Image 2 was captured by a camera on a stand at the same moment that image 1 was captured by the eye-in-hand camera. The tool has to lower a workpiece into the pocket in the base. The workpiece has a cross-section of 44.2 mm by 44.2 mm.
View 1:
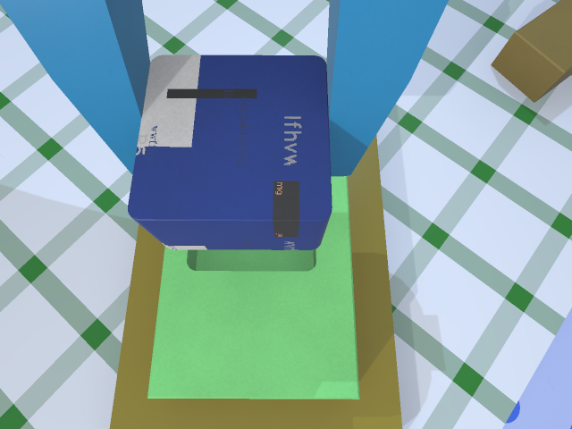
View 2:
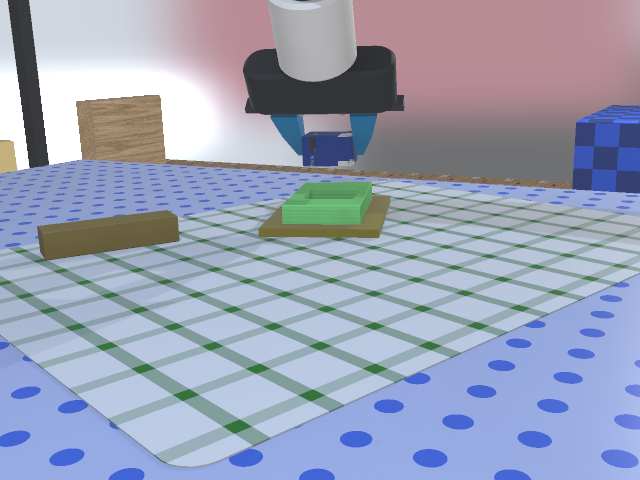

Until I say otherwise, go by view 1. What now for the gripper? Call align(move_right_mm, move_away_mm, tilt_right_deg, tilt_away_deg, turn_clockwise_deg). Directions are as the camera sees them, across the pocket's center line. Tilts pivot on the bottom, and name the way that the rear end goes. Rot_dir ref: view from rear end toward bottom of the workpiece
align(0.2, 0.3, 0, 0, 0)
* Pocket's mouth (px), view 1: (253, 209)
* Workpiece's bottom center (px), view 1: (245, 177)
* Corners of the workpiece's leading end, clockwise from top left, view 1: (178, 113), (318, 114), (322, 250), (162, 249)
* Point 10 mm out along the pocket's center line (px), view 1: (251, 199)
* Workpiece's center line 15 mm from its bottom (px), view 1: (239, 152)
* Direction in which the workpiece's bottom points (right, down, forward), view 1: [0.00, 0.34, 0.94]
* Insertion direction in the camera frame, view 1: [0.00, 0.34, 0.94]
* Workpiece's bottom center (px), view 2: (330, 162)
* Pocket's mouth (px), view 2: (331, 193)
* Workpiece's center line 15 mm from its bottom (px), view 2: (330, 145)
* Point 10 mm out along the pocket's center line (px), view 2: (331, 183)
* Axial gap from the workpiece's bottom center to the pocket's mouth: 28.4 mm
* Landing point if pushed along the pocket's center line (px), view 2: (331, 193)
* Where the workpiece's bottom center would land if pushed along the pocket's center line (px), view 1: (253, 210)

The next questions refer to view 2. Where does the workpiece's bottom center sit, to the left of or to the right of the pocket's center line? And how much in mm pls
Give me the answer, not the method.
0.2 mm right
